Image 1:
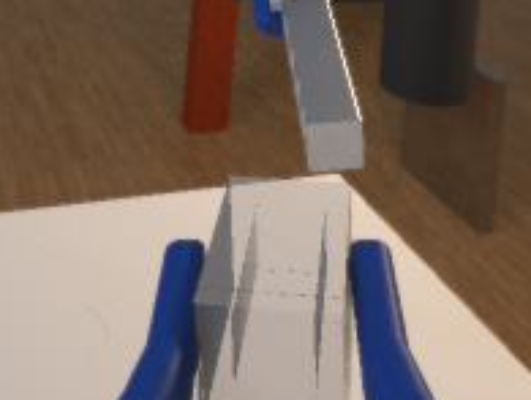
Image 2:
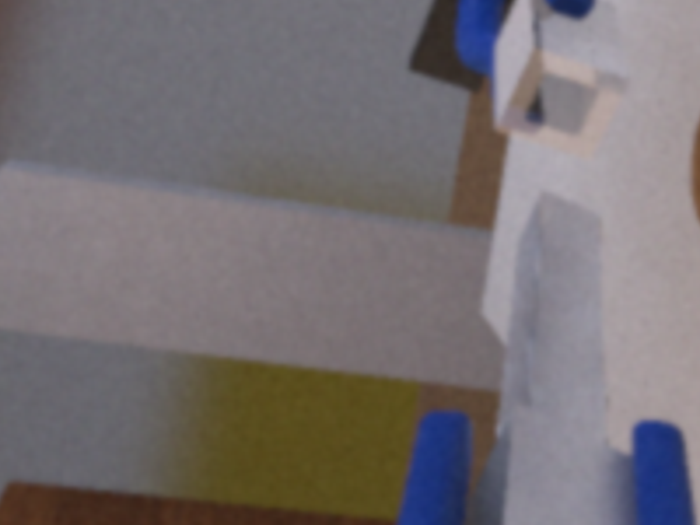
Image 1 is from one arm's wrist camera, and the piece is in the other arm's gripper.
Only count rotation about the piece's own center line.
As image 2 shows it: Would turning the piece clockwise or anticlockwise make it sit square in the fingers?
anticlockwise

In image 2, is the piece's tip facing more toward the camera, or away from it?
away
